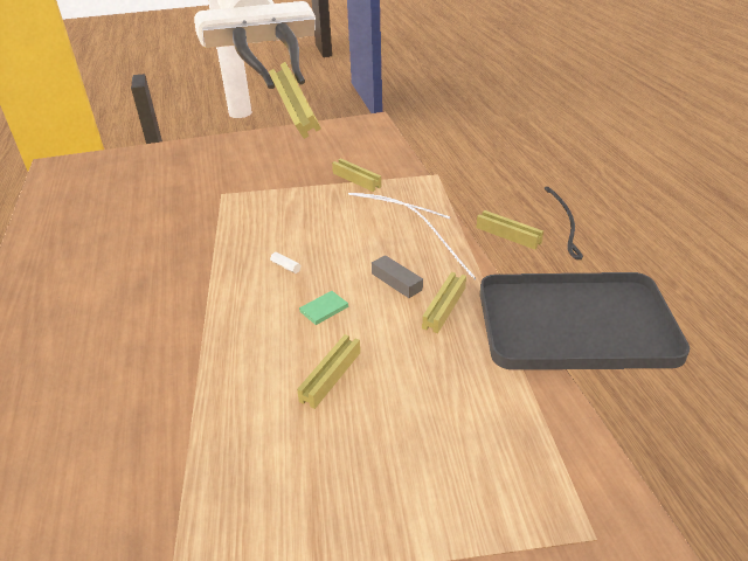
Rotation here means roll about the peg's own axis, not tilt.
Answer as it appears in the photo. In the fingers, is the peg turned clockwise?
No
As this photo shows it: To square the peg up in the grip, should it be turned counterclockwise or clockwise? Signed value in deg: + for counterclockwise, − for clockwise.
-27
